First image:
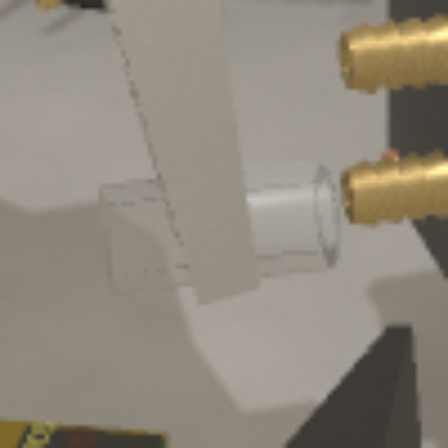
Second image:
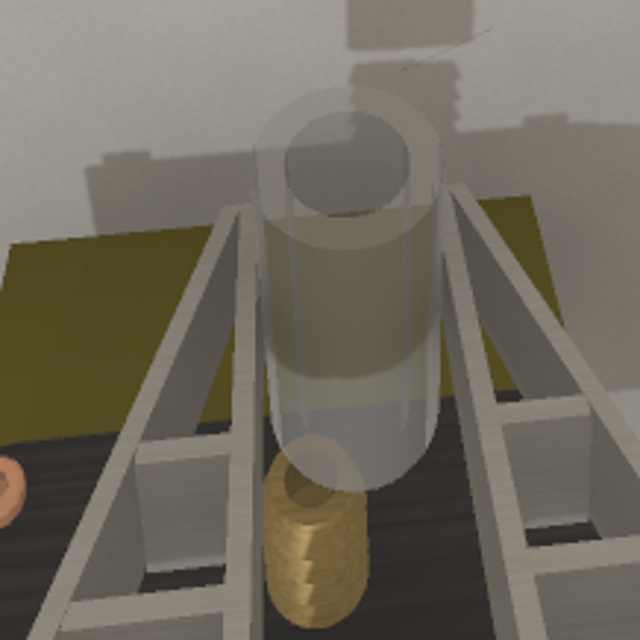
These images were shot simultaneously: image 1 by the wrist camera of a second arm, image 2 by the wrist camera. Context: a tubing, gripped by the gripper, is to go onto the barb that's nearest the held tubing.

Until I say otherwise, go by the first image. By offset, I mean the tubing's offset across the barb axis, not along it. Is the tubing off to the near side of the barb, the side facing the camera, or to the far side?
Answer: far

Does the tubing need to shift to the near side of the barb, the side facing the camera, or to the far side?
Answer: near

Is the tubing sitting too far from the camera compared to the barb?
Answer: Yes

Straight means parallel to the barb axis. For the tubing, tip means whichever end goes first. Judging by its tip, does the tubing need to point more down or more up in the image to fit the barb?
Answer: up

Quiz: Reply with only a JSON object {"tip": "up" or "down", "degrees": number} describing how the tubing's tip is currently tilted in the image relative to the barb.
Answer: {"tip": "down", "degrees": 2}

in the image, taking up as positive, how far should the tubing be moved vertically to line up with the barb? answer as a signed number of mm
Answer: +2 mm
